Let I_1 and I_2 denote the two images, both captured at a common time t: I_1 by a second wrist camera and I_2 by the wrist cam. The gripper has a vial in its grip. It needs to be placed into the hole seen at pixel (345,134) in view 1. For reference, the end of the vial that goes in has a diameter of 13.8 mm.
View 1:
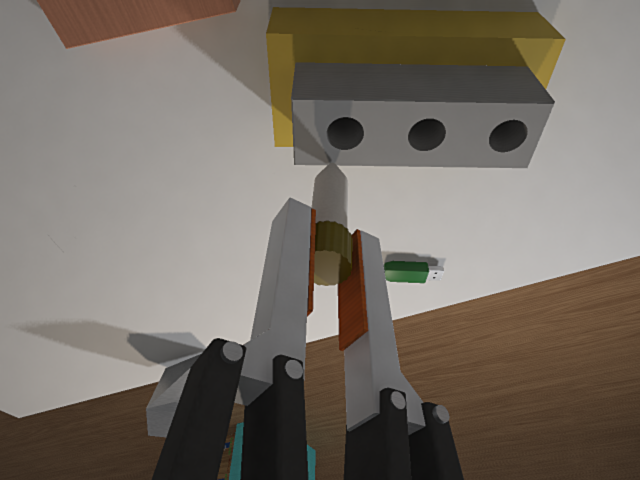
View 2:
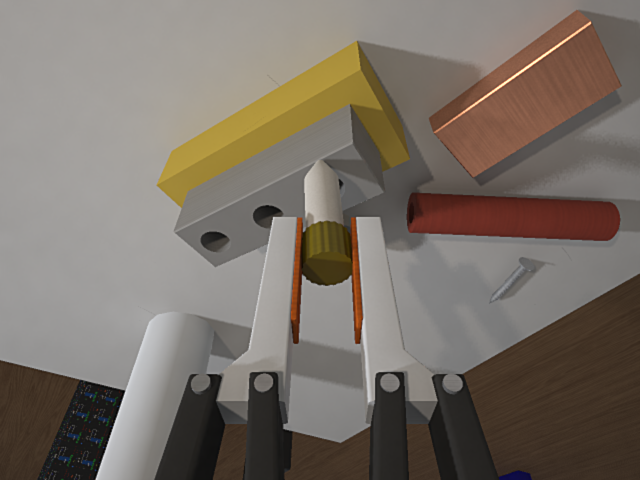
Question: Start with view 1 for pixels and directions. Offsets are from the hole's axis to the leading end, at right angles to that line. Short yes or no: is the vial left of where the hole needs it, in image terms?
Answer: Yes
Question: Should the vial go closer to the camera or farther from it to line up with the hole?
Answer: Closer
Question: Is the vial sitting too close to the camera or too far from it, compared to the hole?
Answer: Too far
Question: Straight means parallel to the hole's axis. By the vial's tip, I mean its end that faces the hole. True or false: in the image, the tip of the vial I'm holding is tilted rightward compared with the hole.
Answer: True
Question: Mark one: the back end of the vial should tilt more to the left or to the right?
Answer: right
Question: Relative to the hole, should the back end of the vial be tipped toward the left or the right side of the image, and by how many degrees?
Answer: Toward the right side, 2.6 degrees
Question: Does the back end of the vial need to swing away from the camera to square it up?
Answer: Yes
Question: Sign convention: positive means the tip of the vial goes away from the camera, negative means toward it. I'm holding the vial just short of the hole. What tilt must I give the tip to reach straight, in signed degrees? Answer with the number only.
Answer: -1.8
